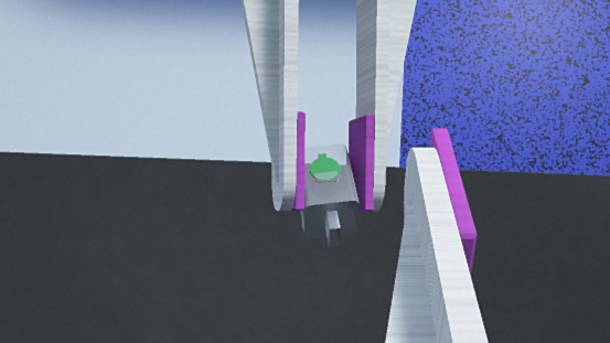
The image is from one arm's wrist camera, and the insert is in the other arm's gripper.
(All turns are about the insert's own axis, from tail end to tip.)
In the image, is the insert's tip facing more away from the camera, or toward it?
Toward
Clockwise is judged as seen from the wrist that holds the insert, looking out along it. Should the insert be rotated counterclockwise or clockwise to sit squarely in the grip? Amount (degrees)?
11° counterclockwise
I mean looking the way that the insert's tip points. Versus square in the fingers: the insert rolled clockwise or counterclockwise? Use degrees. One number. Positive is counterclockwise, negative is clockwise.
-11
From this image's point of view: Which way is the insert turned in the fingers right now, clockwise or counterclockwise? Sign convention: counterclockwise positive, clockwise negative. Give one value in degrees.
11
